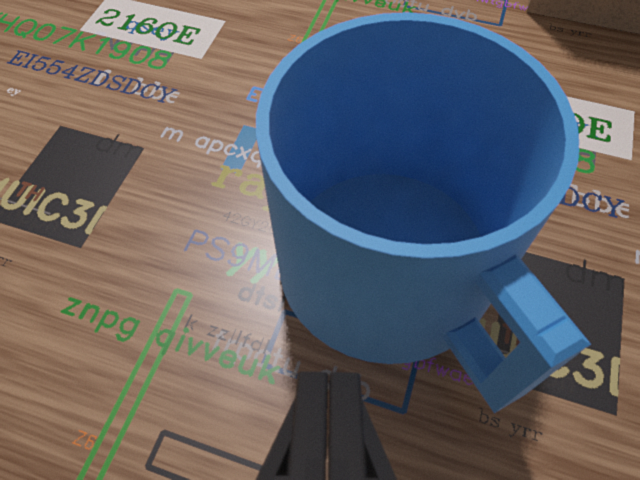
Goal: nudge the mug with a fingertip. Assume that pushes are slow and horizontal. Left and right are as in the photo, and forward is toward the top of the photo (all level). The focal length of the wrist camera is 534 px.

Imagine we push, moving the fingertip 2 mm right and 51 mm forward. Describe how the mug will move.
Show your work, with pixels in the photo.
The push goes from [328, 391] to [333, 193].
In the photo, it goes mostly up.
The center of mass is at [403, 225]. Projected to the push's height, it's at [424, 142].
The push's line passes left of the center of mass.
Pushing up, left of the center of mass, turns it clockwise.
Answer: It slides, and turns clockwise by about 10° (seen from above).

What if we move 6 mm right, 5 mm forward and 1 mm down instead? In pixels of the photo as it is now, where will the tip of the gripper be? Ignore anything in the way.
[357, 368]
